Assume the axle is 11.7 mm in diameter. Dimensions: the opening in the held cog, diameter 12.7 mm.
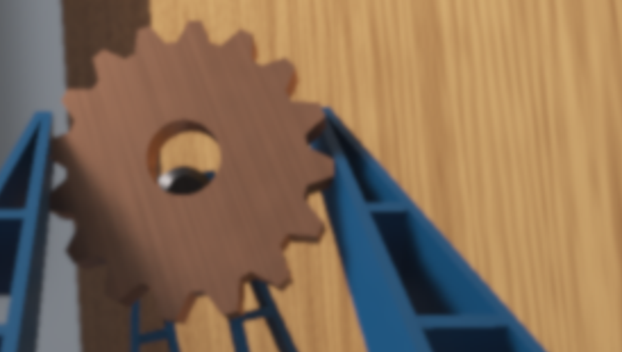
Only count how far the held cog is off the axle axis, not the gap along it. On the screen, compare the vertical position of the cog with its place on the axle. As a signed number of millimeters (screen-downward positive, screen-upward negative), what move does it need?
+3.1 mm
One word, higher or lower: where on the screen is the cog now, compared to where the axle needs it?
higher
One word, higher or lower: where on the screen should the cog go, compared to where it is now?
lower
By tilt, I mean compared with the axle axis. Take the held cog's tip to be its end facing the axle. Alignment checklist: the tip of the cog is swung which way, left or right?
right
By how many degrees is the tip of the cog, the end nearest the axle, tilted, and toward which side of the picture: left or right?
13° to the right
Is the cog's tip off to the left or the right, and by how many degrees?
The right, 13°
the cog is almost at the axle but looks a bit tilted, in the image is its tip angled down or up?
its tip is angled down.
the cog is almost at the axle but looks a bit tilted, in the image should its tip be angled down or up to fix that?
its tip should be angled up.
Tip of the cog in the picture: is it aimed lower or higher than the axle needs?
lower
